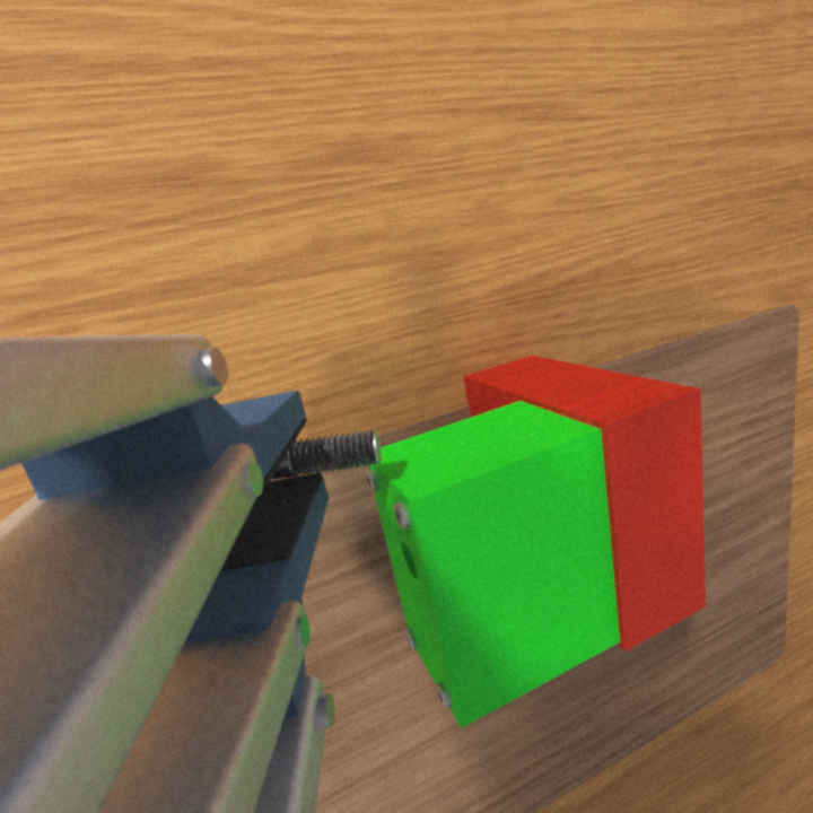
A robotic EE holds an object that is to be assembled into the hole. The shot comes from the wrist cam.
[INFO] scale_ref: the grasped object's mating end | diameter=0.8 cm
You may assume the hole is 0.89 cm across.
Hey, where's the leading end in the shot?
[378, 446]
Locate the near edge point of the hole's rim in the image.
[413, 560]
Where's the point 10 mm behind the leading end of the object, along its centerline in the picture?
[331, 453]
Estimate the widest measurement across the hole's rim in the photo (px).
39
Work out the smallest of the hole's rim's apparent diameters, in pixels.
8
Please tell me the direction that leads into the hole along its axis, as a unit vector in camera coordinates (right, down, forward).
[0.91, -0.29, 0.29]
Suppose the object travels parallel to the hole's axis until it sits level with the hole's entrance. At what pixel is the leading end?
[385, 444]
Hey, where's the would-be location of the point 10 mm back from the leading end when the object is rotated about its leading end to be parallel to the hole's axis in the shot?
[333, 462]
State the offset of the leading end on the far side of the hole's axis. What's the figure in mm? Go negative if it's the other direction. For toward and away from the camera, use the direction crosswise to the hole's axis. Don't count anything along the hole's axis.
-17
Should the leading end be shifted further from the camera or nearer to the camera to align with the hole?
Further
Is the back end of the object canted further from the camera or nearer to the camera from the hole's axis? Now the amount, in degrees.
18° further
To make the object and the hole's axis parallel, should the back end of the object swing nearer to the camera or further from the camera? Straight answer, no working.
Nearer
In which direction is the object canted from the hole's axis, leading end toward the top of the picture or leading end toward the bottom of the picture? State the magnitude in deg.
13° down
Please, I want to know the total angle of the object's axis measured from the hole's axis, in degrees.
22
